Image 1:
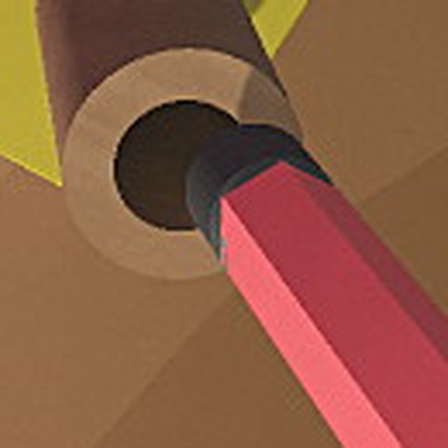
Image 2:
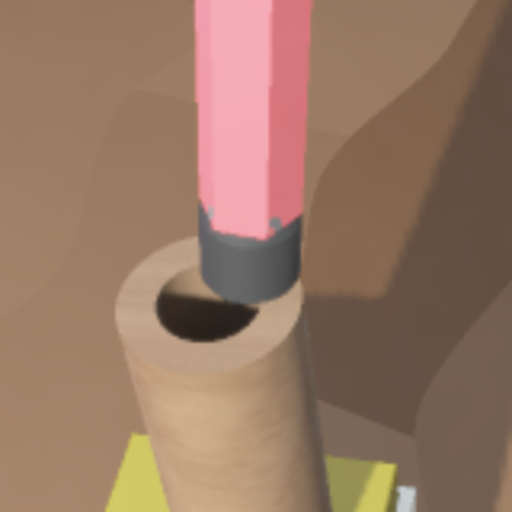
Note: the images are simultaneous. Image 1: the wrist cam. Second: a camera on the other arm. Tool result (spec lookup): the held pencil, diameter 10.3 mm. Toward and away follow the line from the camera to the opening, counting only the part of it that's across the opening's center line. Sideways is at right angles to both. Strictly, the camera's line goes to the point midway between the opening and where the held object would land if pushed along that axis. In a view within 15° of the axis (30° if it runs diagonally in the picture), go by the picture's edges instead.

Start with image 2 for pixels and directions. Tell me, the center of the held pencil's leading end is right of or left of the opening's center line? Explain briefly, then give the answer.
Leading end at (249, 275), opening at (208, 302)
Gap along the axis ≈ 2.4 mm
Pushed straight in, it lands at (252, 291)
Its miss has a component of 45.3 px right
Scale that way ≈ 9.64 px/mm
Offset = 45.3 / 9.64 = 4.7 mm
So: Right
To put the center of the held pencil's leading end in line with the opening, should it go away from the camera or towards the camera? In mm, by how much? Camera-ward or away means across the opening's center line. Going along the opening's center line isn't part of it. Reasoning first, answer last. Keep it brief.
Image 2: leading end at (249, 275), opening at (208, 302)
Image 1: leading end at (245, 180), opening at (183, 166)
Let g be the gap along the axis, d the offset away from image 2's camera, and s the offset to the right in image 2
s ≈ 4.7 mm
In image 2 it looks 1.8 mm out along the axis: 0.69 g + 0.72 d - 0.01 s = 1.8
In image 1 it looks 2.6 mm out along the axis: 0.36 g - 0.84 d + 0.41 s = 2.6
Solving: g = 2.4 mm, d = 0.2 mm
So: Towards, 0.2 mm
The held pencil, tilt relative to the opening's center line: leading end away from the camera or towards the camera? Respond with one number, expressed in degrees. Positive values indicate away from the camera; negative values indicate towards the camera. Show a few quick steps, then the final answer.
If it were straight, the held pencil would be seen about 44° from end-on
It's seen about 46° from end-on
Its back end leans 46 - 44 = 2° away from the camera, so its leading end points towards the camera
So: -2
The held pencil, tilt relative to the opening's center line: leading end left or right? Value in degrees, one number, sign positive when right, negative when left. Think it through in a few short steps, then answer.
Leading end at (249, 275)
30 mm back along its center line: (252, 26)
If it were straight, that would be at (208, 34)
The difference has a component of 45.6 px right
At about 11.43 px/mm, that's 45.6 / 11.43 = 4.0 mm
Its back end leans asin(4.0 / 30) = 8° that way, so its leading end points left
So: -8
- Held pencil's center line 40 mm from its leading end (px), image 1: (410, 399)
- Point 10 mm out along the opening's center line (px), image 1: (197, 211)
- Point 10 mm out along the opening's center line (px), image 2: (194, 232)
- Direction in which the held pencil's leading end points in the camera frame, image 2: [-0.05, 0.60, 0.80]
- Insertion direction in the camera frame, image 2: [0.08, 0.57, 0.82]
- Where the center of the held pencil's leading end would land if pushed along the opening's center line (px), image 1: (241, 170)
